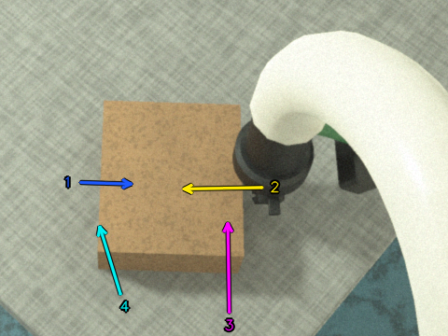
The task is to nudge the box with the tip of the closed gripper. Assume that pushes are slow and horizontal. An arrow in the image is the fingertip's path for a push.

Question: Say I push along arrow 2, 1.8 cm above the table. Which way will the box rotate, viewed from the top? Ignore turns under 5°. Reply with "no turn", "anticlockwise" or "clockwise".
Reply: no turn
